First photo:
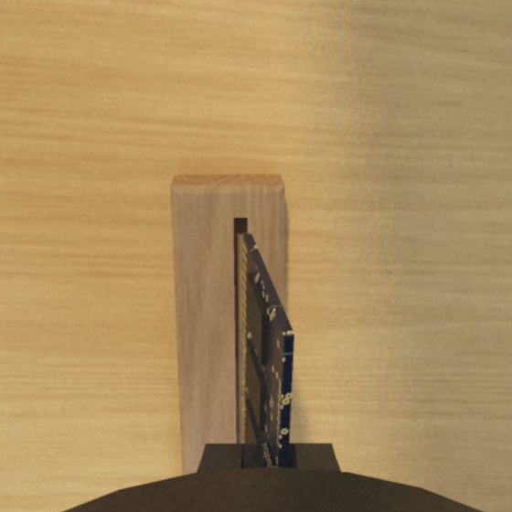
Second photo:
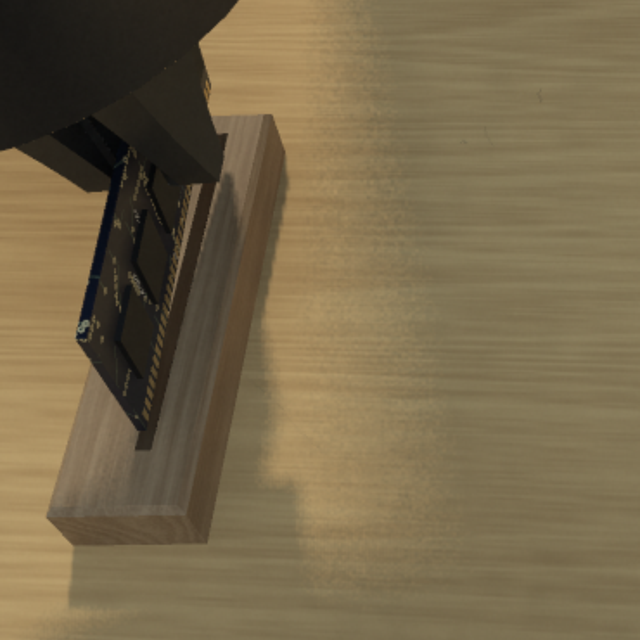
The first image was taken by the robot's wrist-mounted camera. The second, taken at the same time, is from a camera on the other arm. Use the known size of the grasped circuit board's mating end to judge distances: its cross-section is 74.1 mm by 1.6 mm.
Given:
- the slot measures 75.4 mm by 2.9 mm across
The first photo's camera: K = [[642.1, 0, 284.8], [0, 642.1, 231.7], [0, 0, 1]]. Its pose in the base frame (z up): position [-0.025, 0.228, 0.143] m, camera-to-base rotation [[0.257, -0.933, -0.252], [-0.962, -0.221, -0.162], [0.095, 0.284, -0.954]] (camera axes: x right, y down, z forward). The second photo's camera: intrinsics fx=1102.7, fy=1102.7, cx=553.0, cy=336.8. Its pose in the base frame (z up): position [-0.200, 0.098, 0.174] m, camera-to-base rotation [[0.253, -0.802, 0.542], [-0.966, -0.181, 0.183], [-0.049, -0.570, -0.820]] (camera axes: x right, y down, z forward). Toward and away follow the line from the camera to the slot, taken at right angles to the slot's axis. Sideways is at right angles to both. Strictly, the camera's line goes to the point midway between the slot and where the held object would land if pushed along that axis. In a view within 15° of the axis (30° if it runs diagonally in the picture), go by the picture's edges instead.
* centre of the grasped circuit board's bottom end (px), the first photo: (245, 390)
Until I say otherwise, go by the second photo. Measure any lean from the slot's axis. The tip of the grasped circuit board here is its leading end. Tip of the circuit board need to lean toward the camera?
Yes
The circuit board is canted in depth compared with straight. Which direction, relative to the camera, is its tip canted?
Away from the camera
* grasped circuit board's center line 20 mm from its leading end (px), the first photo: (263, 457)
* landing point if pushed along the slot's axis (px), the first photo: (244, 373)
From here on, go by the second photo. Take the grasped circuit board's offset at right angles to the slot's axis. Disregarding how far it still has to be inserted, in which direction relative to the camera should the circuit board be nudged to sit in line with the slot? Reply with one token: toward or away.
toward
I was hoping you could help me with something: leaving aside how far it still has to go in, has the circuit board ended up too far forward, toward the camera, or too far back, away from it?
back
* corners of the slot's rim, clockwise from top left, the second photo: (214, 134), (228, 134), (151, 448), (134, 449)
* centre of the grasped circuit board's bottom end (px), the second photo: (177, 244)
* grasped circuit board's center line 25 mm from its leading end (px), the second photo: (143, 165)
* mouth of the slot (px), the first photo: (241, 378)
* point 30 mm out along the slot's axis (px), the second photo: (128, 165)
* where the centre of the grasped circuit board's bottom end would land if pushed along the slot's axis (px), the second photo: (190, 269)
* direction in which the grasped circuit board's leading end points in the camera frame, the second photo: [-0.08, 0.45, 0.89]
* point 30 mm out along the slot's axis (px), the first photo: (247, 461)
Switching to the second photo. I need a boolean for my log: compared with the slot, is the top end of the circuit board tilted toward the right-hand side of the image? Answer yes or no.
yes
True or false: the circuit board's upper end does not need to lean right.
true
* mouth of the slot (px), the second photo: (186, 275)
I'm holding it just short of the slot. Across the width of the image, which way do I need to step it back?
To the left.
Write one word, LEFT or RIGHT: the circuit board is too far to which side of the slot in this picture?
RIGHT
